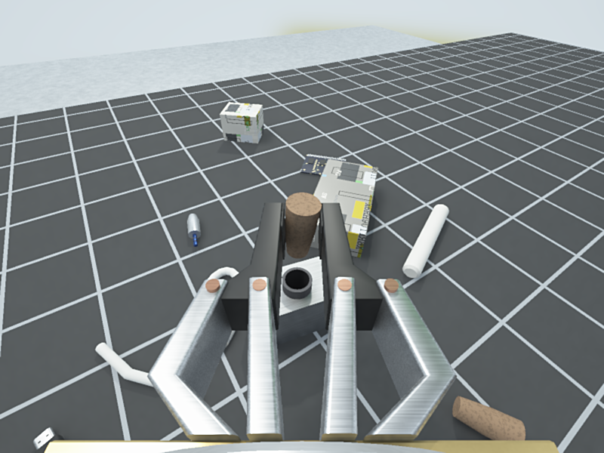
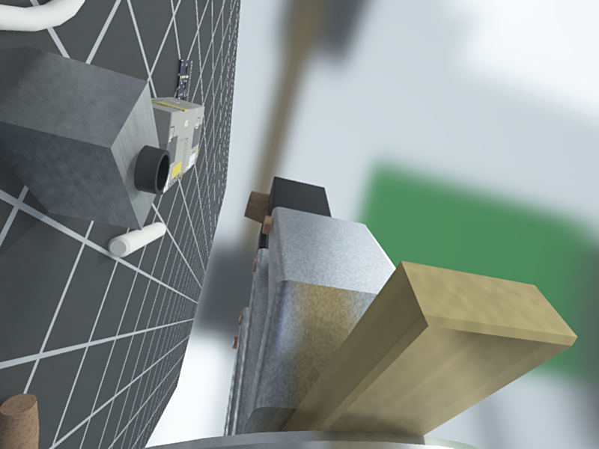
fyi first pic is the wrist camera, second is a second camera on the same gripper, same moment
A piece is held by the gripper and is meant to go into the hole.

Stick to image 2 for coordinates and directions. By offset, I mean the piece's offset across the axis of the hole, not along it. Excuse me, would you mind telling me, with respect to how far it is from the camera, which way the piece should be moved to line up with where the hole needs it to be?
Farther from the camera
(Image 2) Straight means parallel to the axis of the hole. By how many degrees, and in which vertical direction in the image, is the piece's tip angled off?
4° up
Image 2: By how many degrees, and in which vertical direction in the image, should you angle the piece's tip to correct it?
4° down
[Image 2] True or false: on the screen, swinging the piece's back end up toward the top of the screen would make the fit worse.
False
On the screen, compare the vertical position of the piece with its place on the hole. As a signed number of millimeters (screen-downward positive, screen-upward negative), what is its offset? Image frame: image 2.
+4.4 mm
